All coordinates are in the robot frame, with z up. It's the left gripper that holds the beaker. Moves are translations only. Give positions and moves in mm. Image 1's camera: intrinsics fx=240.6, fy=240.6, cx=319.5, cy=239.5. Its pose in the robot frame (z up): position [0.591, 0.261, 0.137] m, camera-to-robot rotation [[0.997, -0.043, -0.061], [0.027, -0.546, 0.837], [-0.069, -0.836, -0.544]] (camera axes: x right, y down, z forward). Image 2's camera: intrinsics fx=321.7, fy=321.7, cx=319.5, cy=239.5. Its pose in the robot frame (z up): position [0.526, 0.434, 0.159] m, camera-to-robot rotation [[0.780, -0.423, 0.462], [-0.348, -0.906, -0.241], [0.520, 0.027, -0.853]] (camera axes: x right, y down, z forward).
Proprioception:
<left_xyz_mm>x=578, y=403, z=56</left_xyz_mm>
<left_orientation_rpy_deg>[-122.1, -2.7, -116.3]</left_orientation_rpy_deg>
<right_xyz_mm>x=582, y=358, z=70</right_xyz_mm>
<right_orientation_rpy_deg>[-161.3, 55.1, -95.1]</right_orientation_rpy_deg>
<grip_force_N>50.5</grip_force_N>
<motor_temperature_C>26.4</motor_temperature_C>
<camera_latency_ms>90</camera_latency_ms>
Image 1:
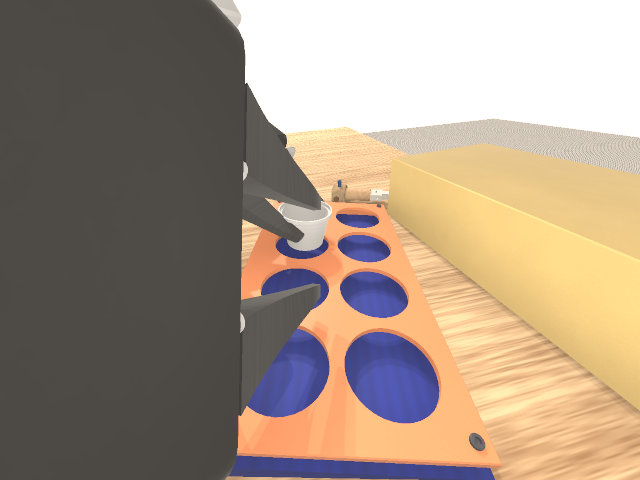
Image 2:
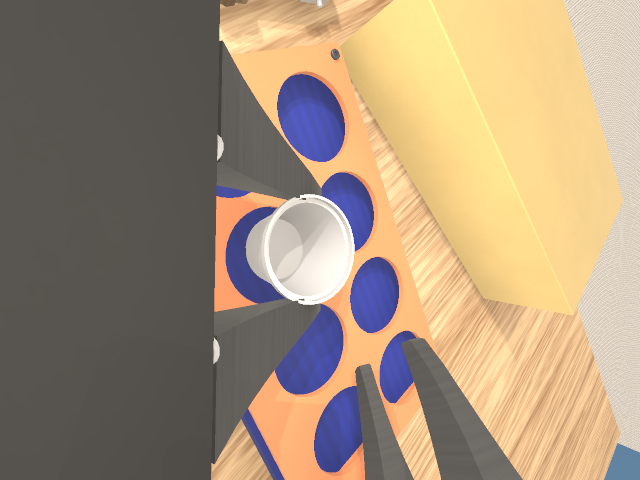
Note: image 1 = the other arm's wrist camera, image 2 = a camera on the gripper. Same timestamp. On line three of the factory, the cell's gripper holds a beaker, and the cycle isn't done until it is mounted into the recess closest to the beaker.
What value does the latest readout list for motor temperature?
26.4 C
